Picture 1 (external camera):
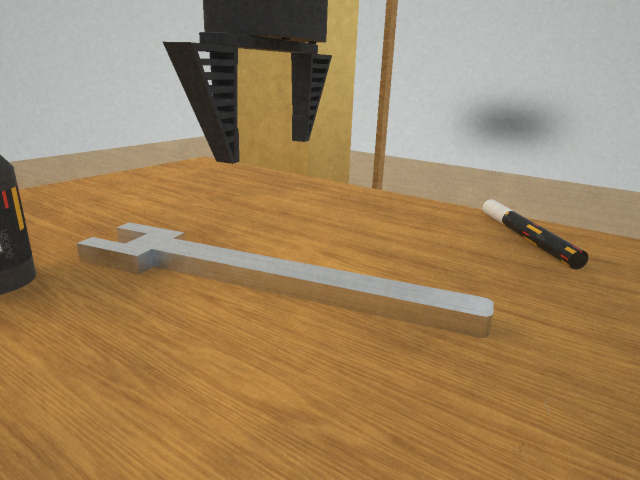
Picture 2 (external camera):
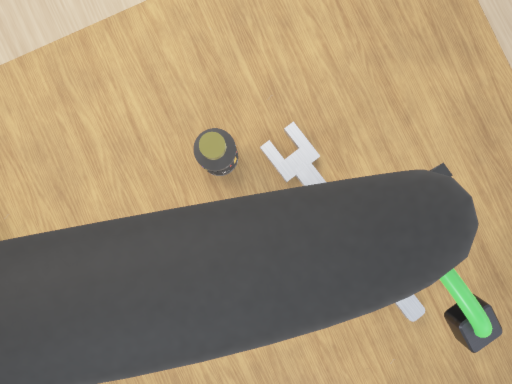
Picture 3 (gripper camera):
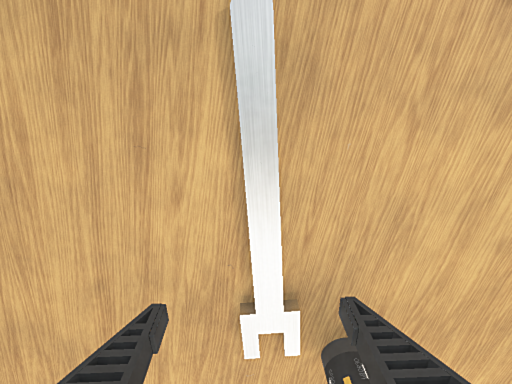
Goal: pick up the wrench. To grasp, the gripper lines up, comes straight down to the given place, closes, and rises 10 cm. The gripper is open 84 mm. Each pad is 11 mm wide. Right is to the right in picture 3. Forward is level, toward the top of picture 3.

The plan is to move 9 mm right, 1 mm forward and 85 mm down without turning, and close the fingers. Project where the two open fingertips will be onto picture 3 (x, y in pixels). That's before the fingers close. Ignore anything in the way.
[209, 224] and [316, 221]

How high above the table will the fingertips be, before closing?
4 mm

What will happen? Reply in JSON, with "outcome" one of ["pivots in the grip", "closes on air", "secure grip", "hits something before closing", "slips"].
{"outcome": "secure grip"}

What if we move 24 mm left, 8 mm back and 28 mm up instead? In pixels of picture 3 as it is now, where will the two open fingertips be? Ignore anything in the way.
[91, 381] and [300, 373]

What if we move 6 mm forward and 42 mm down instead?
[185, 250] and [319, 246]

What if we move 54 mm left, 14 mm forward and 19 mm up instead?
[14, 325] and [226, 317]
